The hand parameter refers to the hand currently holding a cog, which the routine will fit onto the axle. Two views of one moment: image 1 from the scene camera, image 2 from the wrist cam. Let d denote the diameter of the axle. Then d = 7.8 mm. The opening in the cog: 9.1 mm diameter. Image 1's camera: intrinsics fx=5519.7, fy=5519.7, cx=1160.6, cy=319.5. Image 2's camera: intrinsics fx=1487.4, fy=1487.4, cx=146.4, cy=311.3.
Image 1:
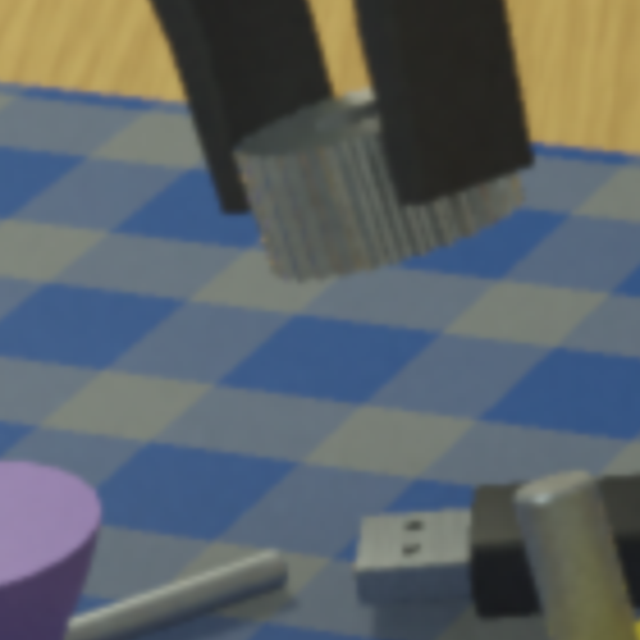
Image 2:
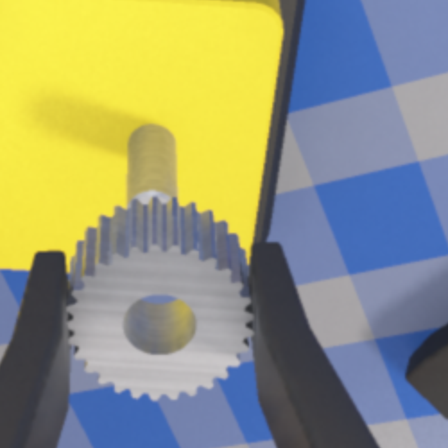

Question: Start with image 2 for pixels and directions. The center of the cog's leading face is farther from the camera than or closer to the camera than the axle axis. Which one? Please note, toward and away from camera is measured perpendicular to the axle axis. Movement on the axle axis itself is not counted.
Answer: Closer
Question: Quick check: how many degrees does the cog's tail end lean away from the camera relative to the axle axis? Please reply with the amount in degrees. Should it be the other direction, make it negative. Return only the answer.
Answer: -3
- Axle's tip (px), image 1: [553, 484]
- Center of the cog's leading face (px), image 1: [399, 234]
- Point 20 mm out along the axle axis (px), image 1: [496, 274]
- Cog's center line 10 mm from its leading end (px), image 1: [365, 129]
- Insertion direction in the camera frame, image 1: [0.23, 0.95, 0.22]
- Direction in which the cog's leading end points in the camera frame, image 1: [0.27, 0.93, 0.26]
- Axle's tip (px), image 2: [152, 215]
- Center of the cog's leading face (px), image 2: [159, 274]
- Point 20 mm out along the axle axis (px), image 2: [152, 296]
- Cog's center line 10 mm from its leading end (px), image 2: [159, 318]
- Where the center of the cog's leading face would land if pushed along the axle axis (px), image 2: [158, 167]
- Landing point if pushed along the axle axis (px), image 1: [476, 514]
